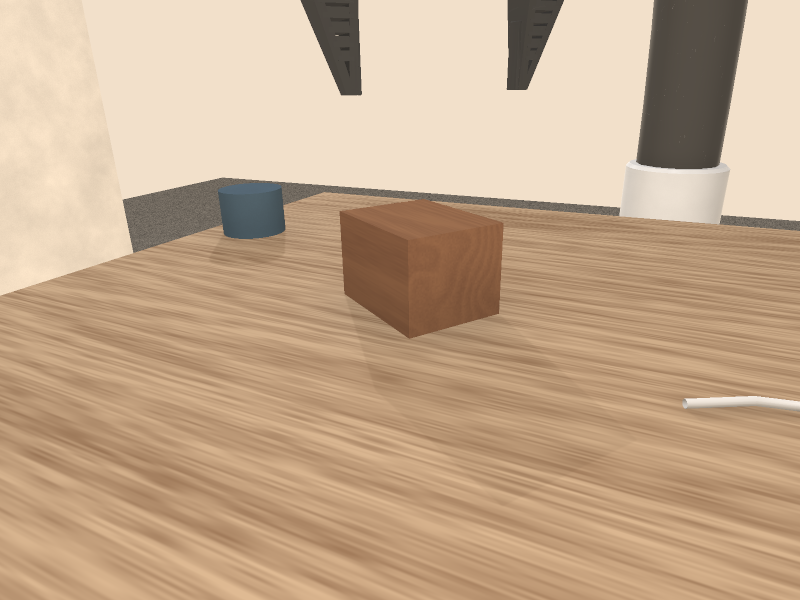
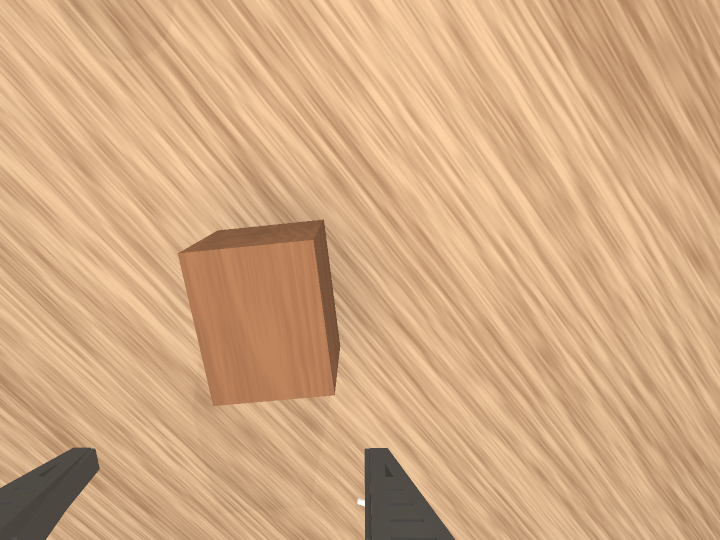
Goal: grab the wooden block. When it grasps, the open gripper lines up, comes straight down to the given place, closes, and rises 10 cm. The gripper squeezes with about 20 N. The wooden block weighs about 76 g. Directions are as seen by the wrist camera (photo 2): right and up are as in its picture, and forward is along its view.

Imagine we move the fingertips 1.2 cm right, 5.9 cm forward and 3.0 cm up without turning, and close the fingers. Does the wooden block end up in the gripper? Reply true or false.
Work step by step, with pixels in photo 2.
Open fingertips: (221, 316) and (394, 315)
Their height above the table: 3.0 cm
Way in: a finger hits the wooden block at (206, 321).
Answer: false

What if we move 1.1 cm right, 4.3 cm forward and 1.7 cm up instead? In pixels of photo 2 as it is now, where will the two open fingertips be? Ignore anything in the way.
(201, 358) and (393, 358)

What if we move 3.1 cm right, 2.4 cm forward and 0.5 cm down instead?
(244, 439) and (464, 440)
